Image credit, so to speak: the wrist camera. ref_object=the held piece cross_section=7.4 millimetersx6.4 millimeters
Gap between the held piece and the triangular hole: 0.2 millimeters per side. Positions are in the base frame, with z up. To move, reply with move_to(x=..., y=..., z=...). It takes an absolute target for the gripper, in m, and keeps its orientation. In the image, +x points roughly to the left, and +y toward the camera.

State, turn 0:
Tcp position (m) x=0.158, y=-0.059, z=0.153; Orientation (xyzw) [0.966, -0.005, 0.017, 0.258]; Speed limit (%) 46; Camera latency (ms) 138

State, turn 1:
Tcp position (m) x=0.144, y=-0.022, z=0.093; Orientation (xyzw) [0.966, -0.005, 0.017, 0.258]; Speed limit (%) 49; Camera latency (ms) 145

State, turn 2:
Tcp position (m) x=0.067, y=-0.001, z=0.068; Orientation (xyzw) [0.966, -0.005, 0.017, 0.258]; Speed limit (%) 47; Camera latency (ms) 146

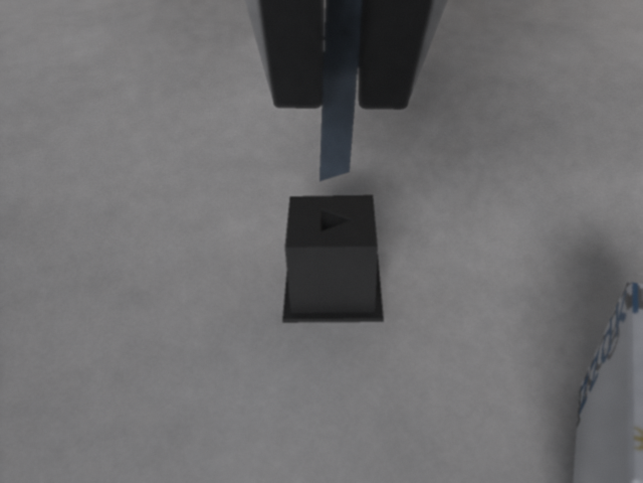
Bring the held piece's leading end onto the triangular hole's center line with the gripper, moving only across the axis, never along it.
move_to(x=0.067, y=-0.001, z=0.068)
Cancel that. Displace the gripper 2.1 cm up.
move_to(x=0.067, y=-0.001, z=0.089)
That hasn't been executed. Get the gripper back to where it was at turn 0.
move_to(x=0.158, y=-0.059, z=0.153)
